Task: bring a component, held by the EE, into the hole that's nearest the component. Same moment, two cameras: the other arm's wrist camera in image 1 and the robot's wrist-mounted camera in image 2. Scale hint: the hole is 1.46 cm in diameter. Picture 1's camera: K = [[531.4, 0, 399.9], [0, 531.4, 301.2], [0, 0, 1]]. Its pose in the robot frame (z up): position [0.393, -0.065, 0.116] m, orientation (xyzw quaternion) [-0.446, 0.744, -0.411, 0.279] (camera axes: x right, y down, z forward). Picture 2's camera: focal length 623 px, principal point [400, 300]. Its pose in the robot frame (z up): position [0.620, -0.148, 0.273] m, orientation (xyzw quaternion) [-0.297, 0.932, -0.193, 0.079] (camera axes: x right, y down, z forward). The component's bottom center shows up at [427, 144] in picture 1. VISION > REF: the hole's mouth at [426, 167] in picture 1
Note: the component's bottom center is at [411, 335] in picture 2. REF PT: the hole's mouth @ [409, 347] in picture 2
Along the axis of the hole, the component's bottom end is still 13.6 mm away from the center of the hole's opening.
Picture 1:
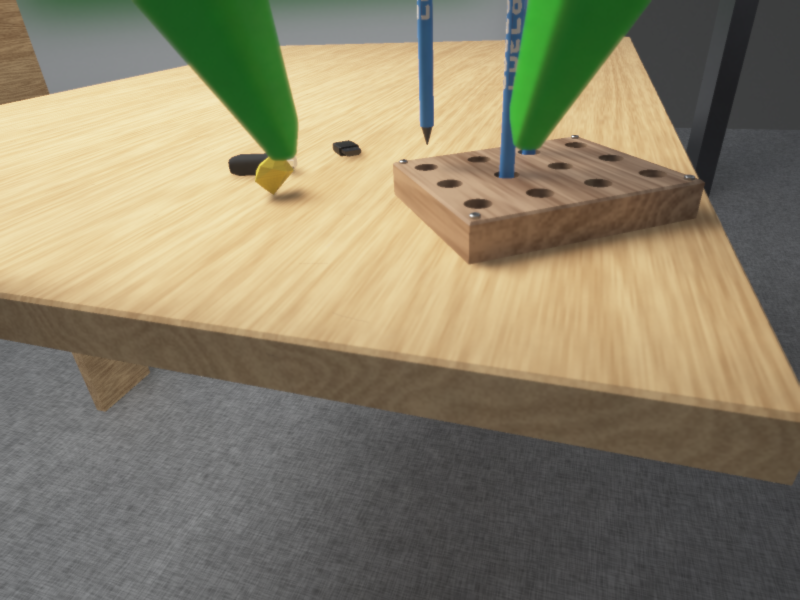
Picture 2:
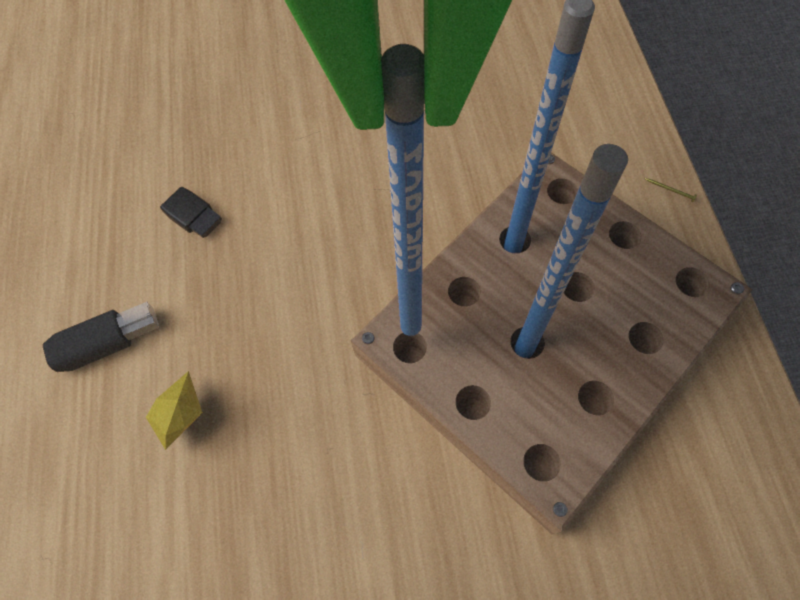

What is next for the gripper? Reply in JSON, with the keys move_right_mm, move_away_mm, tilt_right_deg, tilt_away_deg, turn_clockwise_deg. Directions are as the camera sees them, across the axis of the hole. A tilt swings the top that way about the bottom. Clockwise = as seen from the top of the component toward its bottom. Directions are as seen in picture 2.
{"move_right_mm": -0.9, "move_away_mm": 0.0, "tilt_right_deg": 0, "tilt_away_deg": 0, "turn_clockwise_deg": 0}
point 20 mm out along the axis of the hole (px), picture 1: [425, 133]
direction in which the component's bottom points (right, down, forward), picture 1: [0.04, 0.86, 0.51]
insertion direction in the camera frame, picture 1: [0.05, 0.86, 0.51]
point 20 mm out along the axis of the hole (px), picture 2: [408, 330]
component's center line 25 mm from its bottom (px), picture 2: [410, 311]
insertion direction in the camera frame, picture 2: [0.03, 0.41, 0.91]
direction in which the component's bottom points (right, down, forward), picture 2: [0.03, 0.41, 0.91]
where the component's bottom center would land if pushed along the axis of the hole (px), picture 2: [411, 347]
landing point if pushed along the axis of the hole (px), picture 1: [427, 167]
